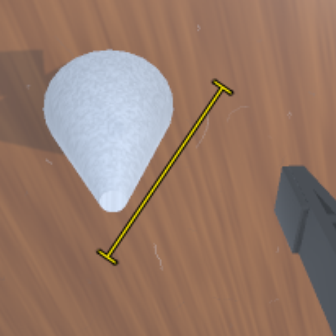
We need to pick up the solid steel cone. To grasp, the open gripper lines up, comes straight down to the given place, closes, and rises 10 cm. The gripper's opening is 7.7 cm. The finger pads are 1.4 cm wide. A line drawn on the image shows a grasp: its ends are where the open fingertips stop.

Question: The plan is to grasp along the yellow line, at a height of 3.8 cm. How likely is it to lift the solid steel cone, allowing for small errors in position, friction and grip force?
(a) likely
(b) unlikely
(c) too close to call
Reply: b
